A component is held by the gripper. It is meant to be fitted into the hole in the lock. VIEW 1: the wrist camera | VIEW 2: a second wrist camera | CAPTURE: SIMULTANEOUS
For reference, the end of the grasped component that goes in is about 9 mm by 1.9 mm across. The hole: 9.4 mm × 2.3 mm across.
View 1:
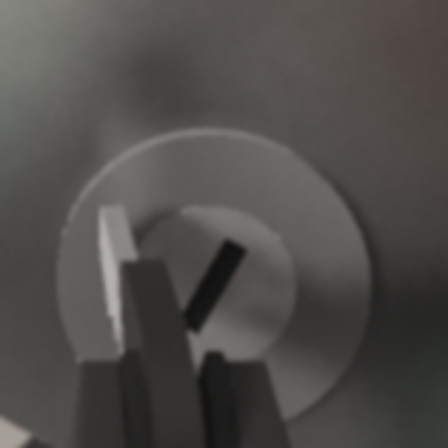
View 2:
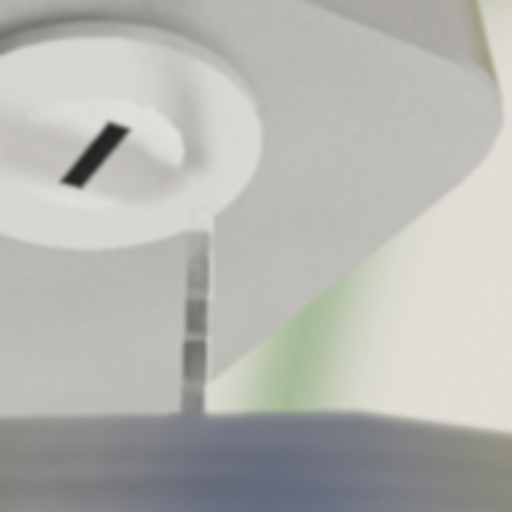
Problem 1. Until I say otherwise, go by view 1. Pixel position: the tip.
(110, 241)

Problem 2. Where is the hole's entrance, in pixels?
(212, 286)

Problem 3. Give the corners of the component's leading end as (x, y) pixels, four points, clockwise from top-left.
(99, 227), (120, 226), (122, 254), (101, 256)

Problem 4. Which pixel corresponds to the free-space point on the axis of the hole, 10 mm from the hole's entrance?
(219, 333)

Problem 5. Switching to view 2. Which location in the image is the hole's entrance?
(94, 156)

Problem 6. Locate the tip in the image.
(201, 214)

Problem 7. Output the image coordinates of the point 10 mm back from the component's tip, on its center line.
(198, 311)

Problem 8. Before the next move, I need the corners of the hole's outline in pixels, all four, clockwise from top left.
(108, 119), (133, 127), (81, 189), (57, 182)

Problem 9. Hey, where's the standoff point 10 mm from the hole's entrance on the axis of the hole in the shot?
(98, 256)

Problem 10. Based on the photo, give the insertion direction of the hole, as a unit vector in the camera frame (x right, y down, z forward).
[-0.07, -0.87, 0.49]

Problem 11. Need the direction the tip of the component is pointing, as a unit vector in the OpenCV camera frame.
[0.04, -0.85, 0.53]

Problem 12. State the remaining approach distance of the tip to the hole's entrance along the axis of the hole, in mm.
2.8 mm

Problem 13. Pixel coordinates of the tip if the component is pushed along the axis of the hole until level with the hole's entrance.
(199, 188)

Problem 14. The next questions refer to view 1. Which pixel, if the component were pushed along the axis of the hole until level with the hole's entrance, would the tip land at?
(110, 229)

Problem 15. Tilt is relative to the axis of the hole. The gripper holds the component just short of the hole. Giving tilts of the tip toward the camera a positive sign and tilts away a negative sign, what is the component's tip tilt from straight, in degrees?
+3°

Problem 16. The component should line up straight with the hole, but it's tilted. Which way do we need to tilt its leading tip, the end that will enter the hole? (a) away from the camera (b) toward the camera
a

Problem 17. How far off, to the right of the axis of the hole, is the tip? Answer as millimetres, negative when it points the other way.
-8.7

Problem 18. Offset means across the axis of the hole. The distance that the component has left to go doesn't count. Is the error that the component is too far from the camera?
No

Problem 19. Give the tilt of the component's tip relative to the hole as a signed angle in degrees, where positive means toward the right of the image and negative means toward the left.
-6°

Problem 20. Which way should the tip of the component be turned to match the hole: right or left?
Right

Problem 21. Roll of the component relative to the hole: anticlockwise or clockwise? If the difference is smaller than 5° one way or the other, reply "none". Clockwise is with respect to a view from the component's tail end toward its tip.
anticlockwise

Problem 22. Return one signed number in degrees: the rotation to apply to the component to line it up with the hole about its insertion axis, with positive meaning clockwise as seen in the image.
32

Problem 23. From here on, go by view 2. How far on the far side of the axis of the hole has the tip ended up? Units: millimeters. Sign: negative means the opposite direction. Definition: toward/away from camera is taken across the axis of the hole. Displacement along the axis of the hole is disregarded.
5.6

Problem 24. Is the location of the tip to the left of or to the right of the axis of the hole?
right

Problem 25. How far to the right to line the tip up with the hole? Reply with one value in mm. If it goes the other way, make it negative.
-8.8
